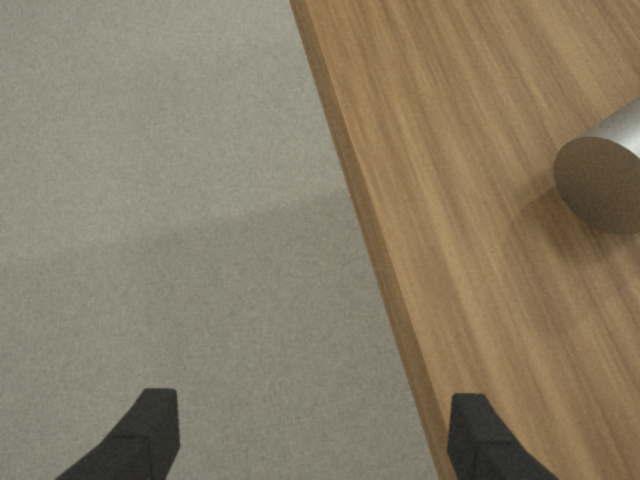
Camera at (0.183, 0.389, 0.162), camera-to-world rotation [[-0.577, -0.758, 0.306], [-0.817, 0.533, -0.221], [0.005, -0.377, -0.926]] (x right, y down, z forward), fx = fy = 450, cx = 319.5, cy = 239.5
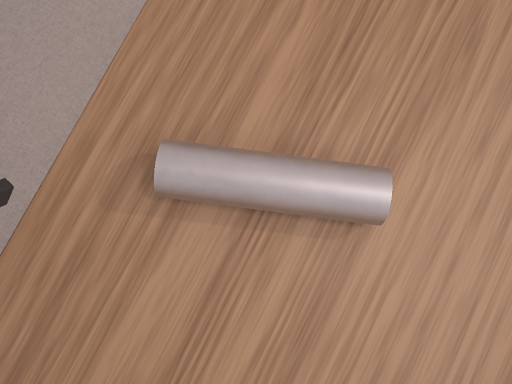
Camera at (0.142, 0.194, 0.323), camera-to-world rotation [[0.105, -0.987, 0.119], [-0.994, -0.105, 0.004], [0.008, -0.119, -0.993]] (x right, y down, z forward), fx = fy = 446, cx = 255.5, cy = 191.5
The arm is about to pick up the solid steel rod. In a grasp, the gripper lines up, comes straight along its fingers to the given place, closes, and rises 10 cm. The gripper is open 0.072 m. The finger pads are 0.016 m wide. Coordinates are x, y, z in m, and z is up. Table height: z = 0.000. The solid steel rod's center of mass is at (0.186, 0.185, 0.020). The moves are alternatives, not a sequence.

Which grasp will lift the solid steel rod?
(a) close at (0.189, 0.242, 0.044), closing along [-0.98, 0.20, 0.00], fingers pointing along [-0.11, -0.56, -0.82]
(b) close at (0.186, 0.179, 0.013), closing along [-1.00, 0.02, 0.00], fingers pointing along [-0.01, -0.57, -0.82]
(b)

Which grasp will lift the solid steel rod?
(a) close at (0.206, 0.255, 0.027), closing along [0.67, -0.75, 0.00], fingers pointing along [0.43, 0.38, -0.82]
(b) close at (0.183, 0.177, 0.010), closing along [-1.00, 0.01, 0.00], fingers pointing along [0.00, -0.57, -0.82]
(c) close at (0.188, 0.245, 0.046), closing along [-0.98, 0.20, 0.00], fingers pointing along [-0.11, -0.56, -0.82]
(b)

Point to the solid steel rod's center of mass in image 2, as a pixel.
(272, 182)
